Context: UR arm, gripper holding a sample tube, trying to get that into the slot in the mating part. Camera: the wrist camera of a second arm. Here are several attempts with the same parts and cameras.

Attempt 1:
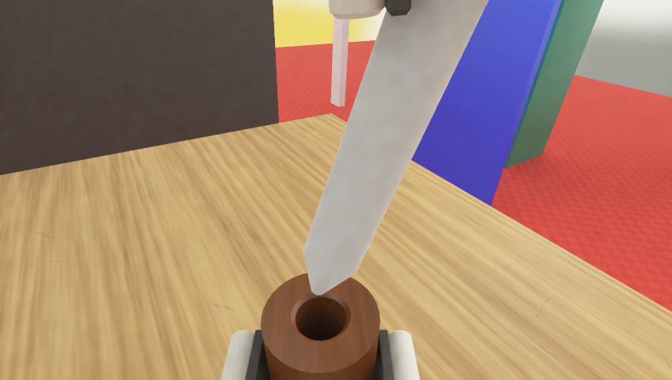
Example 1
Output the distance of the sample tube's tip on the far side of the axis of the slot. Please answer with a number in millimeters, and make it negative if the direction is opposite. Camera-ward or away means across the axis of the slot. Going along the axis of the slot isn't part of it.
-2
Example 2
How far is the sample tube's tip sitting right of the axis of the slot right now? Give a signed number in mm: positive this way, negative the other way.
0
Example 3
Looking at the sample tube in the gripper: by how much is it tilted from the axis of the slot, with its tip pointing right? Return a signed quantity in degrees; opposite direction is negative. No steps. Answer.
-17
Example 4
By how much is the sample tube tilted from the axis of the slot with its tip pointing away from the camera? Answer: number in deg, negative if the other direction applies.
2

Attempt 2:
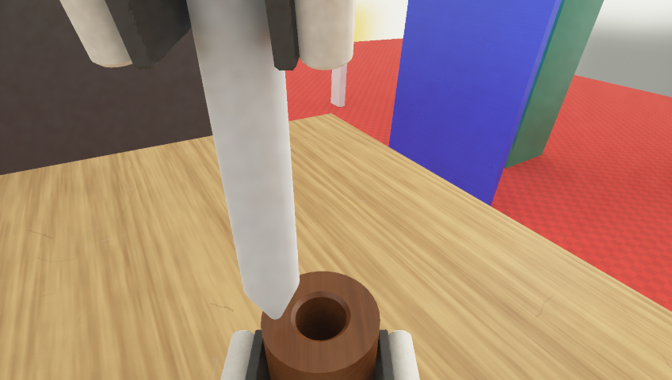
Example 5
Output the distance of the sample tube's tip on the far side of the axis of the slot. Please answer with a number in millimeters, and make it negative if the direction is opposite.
-1
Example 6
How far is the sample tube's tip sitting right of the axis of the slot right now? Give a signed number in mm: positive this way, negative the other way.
-9
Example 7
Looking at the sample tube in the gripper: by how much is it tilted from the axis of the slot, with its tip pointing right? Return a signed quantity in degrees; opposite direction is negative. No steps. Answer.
-1
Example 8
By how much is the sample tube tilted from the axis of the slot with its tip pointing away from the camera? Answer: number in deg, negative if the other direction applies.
-1

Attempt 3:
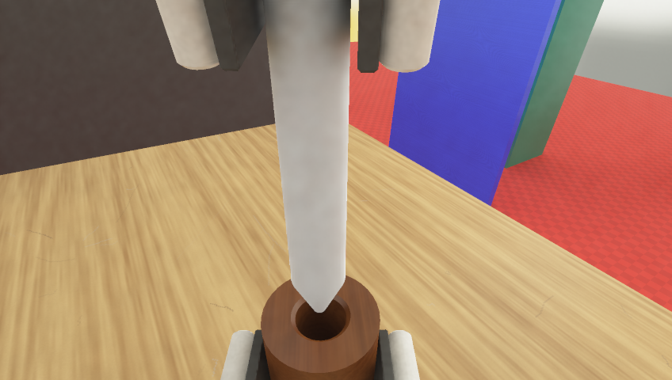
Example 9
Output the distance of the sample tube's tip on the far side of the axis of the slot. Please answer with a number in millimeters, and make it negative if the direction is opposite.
0
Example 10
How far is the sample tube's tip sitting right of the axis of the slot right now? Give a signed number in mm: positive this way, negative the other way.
0
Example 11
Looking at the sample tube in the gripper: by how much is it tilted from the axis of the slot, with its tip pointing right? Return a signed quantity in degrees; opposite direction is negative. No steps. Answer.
0
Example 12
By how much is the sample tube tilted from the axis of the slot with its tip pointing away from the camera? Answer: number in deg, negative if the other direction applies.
0

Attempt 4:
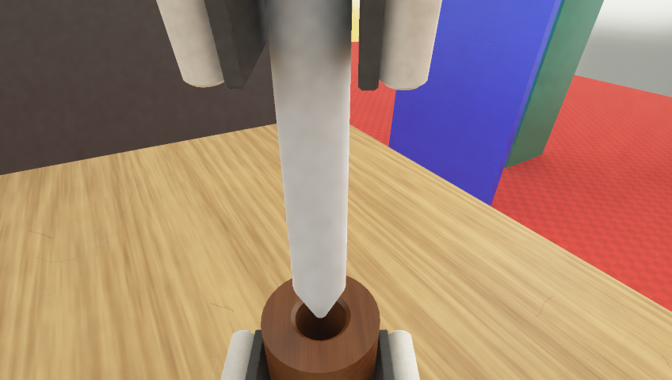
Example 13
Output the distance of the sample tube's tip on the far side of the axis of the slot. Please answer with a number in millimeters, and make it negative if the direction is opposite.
0
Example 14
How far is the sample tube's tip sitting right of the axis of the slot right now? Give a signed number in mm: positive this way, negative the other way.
0
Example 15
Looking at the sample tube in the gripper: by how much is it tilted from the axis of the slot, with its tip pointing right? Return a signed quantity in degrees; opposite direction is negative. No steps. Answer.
0
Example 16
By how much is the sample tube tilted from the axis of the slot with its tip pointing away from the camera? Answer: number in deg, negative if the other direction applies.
0

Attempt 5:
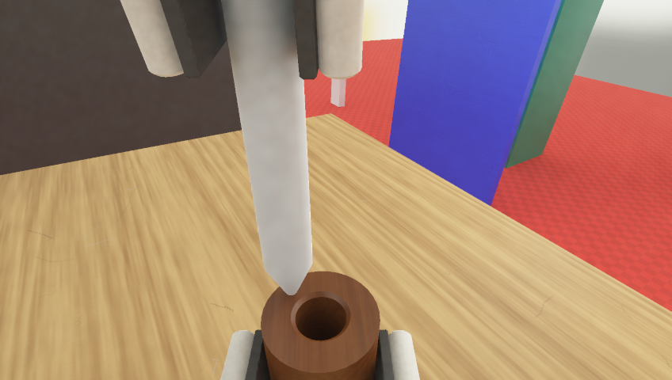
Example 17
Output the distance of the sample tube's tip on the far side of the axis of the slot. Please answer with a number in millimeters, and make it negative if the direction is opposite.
7
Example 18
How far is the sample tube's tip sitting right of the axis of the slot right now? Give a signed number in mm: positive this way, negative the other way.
-6
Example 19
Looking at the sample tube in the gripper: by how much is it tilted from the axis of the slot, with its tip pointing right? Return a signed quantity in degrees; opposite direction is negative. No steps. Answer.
0
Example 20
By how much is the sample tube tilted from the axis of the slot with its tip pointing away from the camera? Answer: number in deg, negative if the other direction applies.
0

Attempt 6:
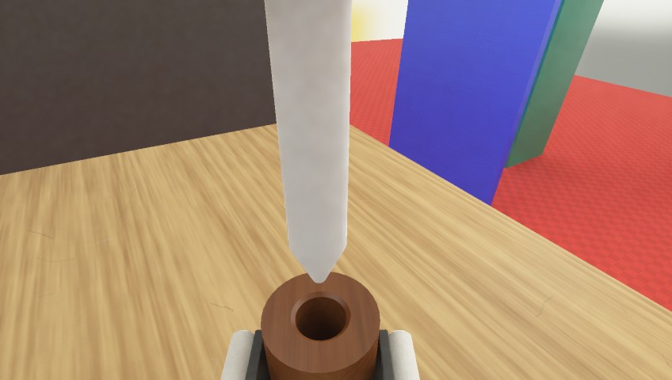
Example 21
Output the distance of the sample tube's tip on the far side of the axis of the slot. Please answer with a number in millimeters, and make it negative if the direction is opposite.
0
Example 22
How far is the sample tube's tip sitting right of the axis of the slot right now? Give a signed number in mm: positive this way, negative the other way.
0
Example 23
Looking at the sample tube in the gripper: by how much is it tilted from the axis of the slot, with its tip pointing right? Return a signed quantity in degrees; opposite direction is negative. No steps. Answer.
0
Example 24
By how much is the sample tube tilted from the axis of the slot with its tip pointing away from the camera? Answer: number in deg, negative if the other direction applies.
0

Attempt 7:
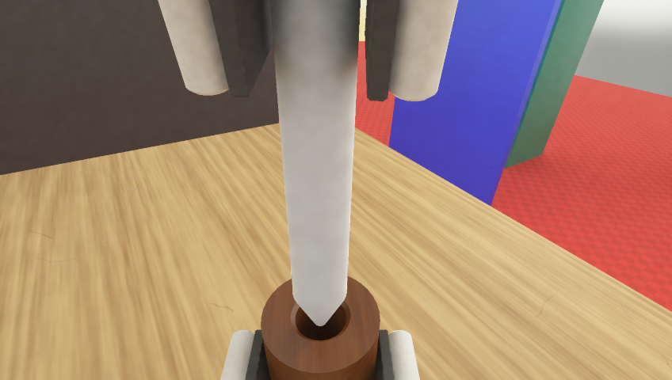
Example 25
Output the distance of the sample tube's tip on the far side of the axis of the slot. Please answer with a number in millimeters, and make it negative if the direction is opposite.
-2
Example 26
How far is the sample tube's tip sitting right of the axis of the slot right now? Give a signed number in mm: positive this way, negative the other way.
0
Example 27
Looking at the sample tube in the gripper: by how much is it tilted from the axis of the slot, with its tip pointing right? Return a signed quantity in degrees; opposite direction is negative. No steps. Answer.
-1
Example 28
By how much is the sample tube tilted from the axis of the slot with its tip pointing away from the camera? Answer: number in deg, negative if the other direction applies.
0

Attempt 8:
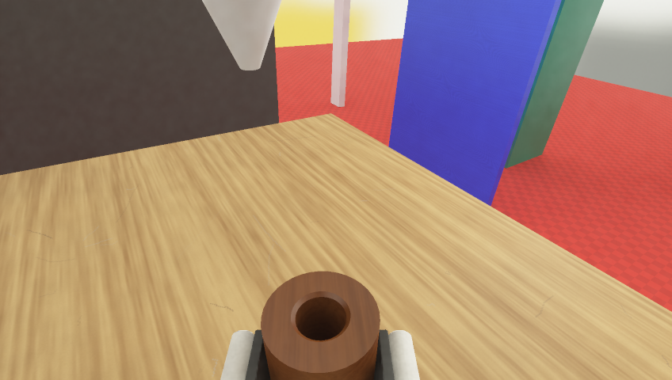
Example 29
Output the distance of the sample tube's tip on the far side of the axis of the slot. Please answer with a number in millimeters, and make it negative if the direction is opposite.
1
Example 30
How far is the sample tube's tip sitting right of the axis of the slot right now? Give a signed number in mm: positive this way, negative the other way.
-8
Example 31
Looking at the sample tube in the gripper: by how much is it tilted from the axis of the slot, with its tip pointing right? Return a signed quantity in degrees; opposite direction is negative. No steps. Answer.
-1
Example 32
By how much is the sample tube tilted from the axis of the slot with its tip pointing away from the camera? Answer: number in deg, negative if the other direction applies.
2
